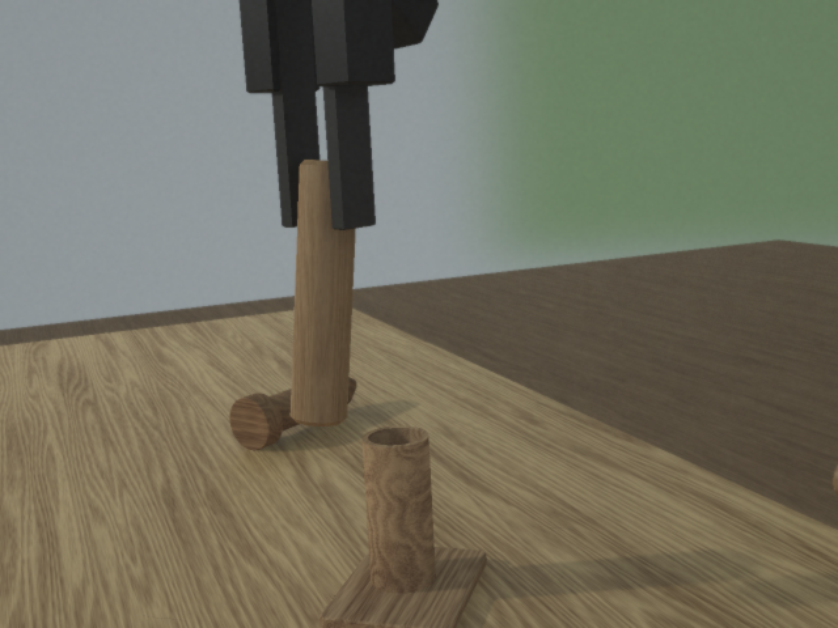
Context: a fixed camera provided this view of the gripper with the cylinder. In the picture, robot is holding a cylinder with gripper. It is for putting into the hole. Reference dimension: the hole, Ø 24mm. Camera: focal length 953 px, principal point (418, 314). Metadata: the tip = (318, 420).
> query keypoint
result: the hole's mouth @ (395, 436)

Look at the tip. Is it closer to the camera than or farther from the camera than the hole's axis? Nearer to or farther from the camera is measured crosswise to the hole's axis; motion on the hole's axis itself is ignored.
Closer
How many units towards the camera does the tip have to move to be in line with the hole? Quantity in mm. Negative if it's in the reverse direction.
-26.5
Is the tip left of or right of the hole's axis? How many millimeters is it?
Left, 31.7 mm
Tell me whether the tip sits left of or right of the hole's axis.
Left
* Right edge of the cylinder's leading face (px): (342, 421)
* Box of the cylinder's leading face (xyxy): [295, 414, 341, 426]
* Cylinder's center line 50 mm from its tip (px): (323, 298)
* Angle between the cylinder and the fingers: 6.8°
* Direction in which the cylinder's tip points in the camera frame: [-0.05, 0.99, 0.14]
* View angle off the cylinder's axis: 75.6°
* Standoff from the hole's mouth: 17.7 mm
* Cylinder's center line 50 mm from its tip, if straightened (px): (309, 299)
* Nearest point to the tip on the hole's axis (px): (393, 397)
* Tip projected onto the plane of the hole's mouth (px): (321, 462)
